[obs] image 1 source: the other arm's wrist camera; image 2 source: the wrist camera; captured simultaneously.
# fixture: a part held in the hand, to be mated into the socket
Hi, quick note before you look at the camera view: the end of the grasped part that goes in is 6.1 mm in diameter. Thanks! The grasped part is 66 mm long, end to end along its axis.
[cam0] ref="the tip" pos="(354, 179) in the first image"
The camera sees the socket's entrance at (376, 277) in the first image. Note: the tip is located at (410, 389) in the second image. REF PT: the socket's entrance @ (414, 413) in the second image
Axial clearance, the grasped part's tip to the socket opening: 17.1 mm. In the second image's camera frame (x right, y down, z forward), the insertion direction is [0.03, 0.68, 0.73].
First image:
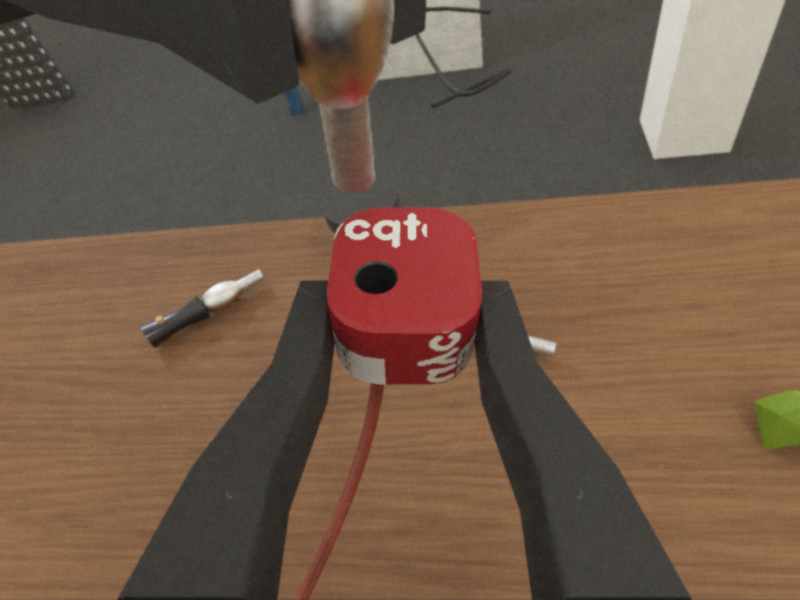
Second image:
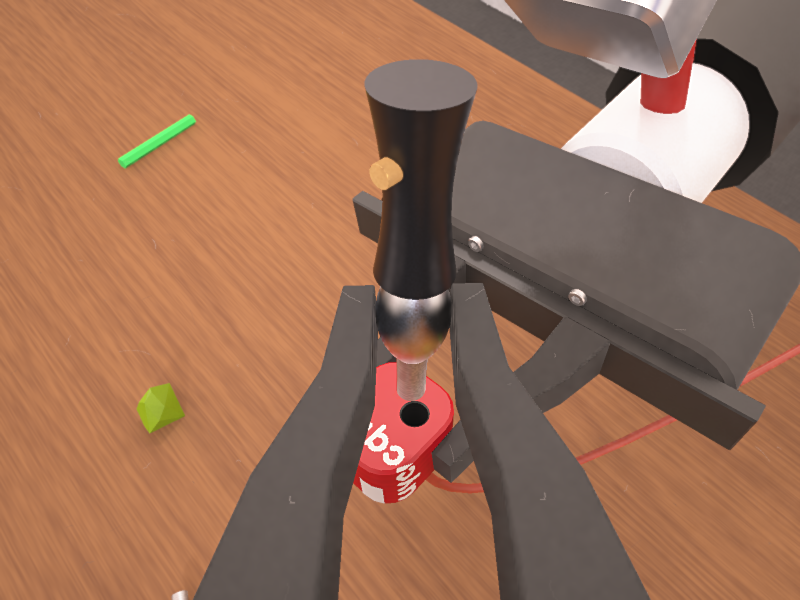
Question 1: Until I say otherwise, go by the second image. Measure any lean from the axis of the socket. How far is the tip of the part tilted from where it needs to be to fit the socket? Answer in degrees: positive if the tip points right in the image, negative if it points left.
-2.2°
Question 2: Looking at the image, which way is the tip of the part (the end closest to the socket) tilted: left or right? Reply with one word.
left
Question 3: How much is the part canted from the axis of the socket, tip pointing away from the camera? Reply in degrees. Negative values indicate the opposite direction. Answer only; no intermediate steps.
0.0
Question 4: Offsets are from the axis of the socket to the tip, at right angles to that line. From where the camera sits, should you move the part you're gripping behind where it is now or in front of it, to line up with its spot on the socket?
Behind
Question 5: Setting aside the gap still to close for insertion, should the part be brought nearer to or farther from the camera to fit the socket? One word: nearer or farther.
farther
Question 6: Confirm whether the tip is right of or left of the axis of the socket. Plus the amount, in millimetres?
0.7 mm left
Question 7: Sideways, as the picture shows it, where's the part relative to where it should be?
Too far left
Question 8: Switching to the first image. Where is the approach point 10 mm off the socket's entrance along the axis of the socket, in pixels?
(373, 233)
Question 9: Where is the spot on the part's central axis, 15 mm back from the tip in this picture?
(341, 82)
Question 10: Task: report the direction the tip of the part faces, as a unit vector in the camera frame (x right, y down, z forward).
[0.03, 0.60, 0.80]
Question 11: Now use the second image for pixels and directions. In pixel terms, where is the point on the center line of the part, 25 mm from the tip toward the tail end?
(413, 310)
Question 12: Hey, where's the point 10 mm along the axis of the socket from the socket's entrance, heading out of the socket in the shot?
(414, 390)
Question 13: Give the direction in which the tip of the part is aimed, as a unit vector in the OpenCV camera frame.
[-0.01, 0.68, 0.73]
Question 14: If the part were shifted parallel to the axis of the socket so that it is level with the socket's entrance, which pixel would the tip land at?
(412, 430)
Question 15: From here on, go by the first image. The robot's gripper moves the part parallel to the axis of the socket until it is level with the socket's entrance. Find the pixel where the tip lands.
(361, 260)
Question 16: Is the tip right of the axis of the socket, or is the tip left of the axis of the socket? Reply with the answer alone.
left
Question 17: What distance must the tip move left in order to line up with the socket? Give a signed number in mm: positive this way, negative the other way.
-2.1
